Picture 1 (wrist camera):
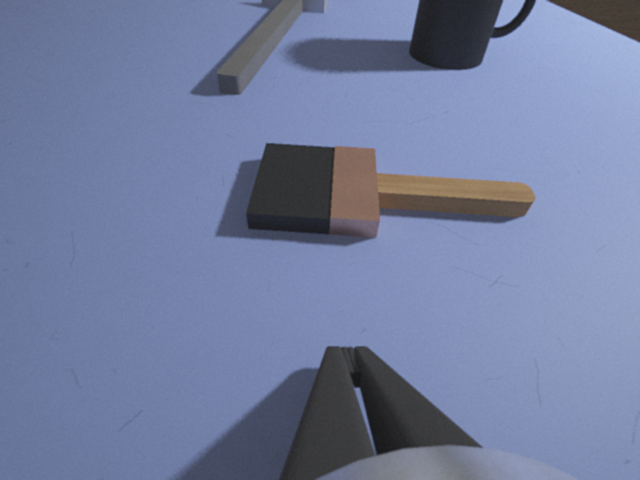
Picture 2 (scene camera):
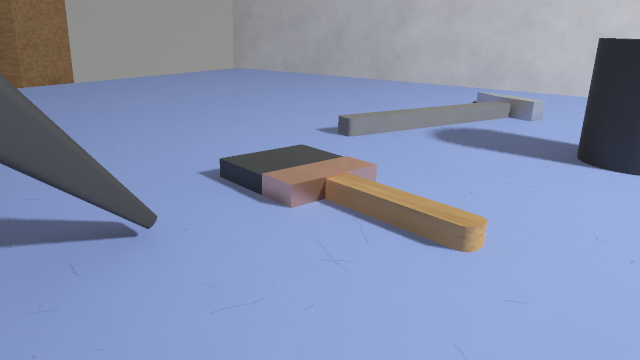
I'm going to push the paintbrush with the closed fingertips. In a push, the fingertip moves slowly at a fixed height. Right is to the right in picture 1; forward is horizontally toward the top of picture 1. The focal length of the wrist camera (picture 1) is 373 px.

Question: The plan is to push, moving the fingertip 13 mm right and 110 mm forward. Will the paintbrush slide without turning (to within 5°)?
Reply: Yes.

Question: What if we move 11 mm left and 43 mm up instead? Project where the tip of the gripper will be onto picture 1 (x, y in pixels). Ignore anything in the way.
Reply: (323, 291)

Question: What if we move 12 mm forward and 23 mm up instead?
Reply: (350, 295)

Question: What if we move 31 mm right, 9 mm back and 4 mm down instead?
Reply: (424, 379)
